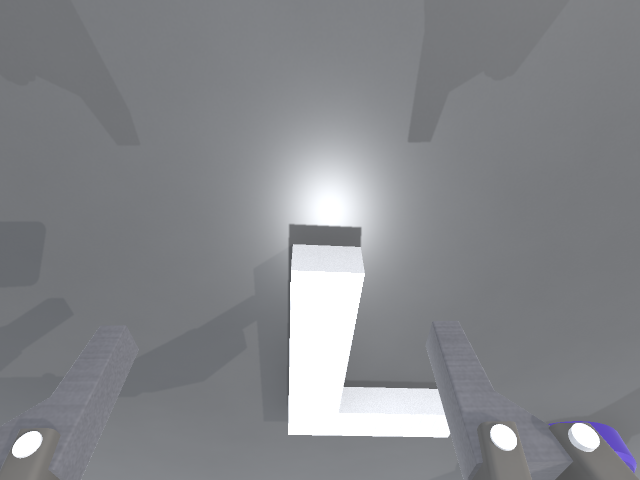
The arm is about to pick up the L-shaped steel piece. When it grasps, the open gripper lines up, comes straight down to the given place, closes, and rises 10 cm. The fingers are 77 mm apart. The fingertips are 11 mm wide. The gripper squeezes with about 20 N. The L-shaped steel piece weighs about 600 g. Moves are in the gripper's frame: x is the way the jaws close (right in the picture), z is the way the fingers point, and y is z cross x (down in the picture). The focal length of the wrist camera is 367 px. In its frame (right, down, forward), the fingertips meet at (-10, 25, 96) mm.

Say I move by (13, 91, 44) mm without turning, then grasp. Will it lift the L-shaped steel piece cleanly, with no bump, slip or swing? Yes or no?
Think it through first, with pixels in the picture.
Open fingertips: (250, 376) and (401, 374)
Their height above the table: 7 mm
Way in: clear.
The fingers overlap it by 8 mm from their tips.
Width at the pads: 26 mm
Once gripped, the pads press on it head-on.
Weight: about 600 g
Center of mass: (346, 379), 16 mm horizontally from the middle of where it's gripped
The pads can hold that.
Answer: Yes
